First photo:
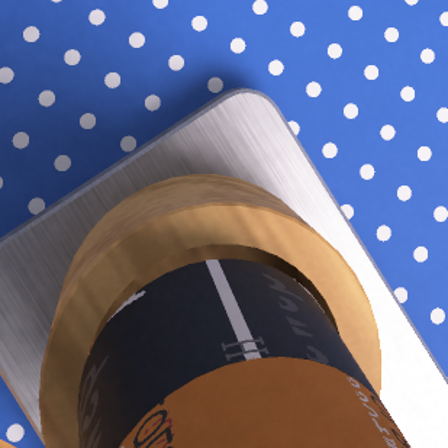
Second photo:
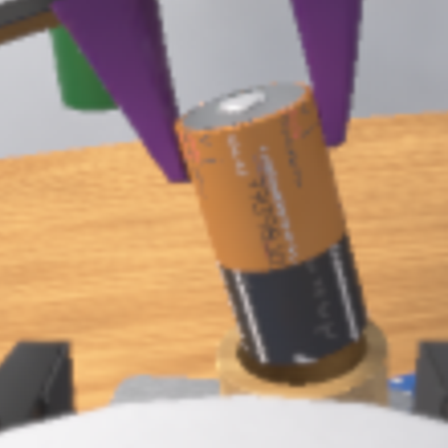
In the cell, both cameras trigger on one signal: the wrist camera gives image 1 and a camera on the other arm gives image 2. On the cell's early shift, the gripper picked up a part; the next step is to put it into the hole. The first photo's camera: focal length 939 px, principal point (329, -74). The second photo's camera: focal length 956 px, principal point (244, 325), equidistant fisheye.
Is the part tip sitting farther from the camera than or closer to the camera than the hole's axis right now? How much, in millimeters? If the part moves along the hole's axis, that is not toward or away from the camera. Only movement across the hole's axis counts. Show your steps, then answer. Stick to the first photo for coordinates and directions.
The first photo: tip at (213, 387), hole at (217, 379)
The second photo: tip at (305, 330), hole at (302, 347)
Let g be the gap along the axis, d the offset away from the first photo's camera, and s the offset to the right in the first photo
s ≈ -0.8 mm
In the first photo it looks 0.7 mm out along the axis: 0.32 g + 0.95 d + 0.01 s = 0.7
In the second photo it looks 4.3 mm out along the axis: 0.84 g + 0.25 d - 0.49 s = 4.3
Solving: g = 4.9 mm, d = -0.9 mm
Answer: Closer, 0.9 mm
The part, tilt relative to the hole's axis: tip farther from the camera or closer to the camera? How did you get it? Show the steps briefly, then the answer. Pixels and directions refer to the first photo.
Tip at (213, 387)
10 mm back along its center line: (227, 431)
If it were straight, that would be at (220, 416)
The difference has a component of 16.9 px farther from the camera
At about 8.94 px/mm, that's 16.9 / 8.94 = 1.9 mm
Its back end leans asin(1.9 / 10) = 11° that way, so its tip points closer to the camera
Answer: Closer
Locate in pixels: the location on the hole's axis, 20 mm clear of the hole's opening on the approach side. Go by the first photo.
(234, 438)
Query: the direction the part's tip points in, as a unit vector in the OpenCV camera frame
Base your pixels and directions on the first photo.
[-0.28, -0.04, 0.96]
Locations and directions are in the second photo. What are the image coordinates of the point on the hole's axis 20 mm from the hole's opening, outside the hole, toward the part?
(297, 280)
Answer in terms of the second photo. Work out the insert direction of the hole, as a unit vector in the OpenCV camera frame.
[0.09, 0.85, 0.52]
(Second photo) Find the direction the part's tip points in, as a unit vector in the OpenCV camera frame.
[0.26, 0.85, 0.45]
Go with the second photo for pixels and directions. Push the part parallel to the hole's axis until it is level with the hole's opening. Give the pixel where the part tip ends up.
(306, 346)
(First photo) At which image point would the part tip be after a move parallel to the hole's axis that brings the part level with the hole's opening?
(209, 374)
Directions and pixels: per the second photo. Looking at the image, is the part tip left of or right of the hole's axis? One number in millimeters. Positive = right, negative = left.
1.2
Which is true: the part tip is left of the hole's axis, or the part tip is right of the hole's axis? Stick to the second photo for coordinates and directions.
Right
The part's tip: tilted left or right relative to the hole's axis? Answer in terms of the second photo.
Right
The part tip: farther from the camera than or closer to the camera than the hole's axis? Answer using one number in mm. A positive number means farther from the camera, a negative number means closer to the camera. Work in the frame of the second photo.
0.3
